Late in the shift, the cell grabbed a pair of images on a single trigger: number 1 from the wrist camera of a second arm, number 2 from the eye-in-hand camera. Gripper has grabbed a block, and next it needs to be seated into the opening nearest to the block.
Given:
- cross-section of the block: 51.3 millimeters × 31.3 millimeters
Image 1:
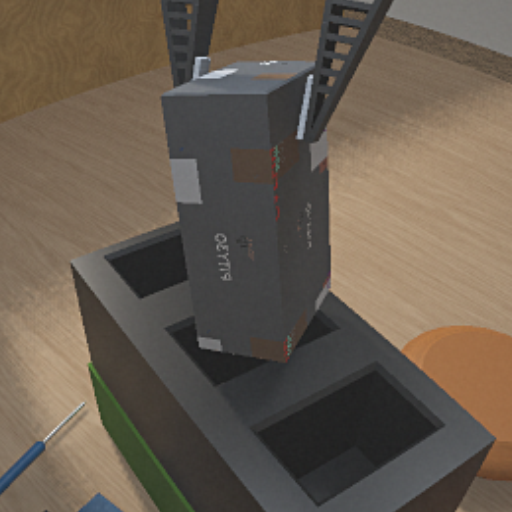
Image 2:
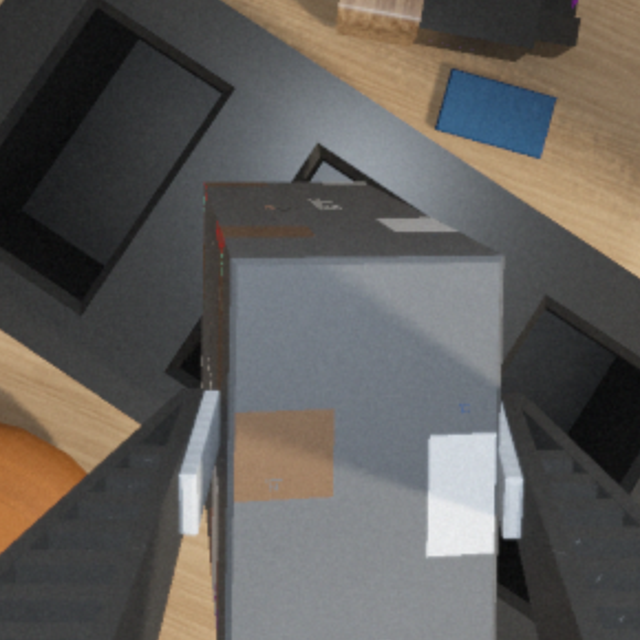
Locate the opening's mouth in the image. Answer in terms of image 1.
(252, 327)
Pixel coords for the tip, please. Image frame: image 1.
(269, 316)
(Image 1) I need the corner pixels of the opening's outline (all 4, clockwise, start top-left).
(171, 329), (283, 282), (333, 327), (216, 382)
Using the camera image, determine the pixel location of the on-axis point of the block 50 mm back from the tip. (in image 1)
(258, 187)
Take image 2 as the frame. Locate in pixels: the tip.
(282, 311)
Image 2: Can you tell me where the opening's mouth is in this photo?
(314, 305)
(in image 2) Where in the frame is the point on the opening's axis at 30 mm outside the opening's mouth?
(310, 324)
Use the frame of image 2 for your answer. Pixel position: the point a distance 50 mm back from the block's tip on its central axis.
(319, 386)
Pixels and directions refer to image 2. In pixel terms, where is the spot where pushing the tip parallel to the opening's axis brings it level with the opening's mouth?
(284, 307)
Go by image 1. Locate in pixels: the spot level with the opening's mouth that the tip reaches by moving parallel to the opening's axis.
(268, 331)
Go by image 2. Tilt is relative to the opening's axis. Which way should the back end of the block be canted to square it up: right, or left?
It should be canted left.
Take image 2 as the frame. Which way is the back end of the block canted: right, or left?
It's canted right.
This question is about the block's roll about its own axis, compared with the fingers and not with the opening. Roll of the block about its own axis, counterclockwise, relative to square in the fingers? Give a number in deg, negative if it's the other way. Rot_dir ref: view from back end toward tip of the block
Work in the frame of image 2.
0
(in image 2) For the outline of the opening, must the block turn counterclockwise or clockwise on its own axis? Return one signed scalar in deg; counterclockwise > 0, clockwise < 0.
-33
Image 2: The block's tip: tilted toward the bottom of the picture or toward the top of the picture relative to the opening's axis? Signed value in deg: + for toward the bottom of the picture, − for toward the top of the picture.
-6
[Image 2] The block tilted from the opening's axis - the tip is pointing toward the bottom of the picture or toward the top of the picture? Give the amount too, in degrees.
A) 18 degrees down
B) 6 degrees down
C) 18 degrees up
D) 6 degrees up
D
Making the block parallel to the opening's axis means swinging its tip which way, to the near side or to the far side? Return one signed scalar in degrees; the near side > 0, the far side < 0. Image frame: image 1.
-9
